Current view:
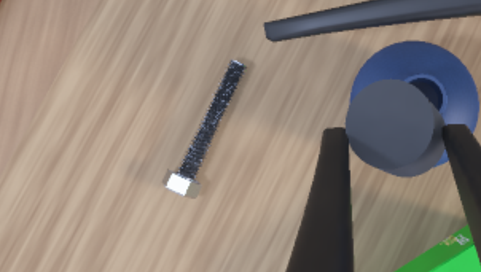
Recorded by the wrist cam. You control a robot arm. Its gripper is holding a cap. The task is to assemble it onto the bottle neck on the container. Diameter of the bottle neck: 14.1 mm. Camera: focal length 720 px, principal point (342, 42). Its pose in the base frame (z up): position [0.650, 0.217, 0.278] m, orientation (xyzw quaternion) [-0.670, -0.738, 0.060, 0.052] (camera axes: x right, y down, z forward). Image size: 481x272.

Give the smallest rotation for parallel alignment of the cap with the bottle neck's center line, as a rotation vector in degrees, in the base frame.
[-17, 5, 0]
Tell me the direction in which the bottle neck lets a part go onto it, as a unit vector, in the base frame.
[0.00, 0.00, -1.00]
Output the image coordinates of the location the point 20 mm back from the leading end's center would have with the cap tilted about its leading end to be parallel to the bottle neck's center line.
(414, 133)
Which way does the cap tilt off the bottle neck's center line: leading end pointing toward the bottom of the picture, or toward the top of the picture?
down
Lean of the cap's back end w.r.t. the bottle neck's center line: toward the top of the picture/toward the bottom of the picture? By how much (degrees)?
up, 7°
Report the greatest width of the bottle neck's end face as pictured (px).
51 px
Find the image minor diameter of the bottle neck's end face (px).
50 px
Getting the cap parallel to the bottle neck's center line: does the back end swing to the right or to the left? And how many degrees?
right, 16°
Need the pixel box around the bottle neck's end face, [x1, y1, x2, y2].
[396, 73, 447, 124]
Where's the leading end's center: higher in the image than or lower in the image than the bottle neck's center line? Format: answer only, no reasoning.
lower
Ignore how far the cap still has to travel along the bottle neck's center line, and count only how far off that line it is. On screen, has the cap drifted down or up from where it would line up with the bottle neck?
Down
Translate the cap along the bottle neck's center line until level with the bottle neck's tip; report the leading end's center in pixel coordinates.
(401, 138)
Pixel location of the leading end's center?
(406, 136)
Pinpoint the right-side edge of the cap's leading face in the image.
(447, 134)
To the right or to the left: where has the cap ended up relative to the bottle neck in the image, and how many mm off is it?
To the left, 5.8 mm
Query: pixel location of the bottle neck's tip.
(422, 98)
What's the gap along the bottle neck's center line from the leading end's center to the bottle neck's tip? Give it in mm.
Can't tell exactly from nearly end-on: about 7 to 28 mm. A side view would help.
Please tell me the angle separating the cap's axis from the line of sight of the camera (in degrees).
14°
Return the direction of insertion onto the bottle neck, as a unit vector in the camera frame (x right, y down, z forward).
[0.00, 0.16, 0.99]
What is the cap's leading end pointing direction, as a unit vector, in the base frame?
[0.09, 0.29, -0.95]
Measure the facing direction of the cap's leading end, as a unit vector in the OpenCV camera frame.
[0.28, 0.26, 0.92]
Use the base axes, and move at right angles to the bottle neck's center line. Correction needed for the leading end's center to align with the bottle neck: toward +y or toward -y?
+y
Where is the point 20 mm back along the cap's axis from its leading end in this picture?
(388, 123)
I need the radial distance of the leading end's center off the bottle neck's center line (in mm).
12.3 mm
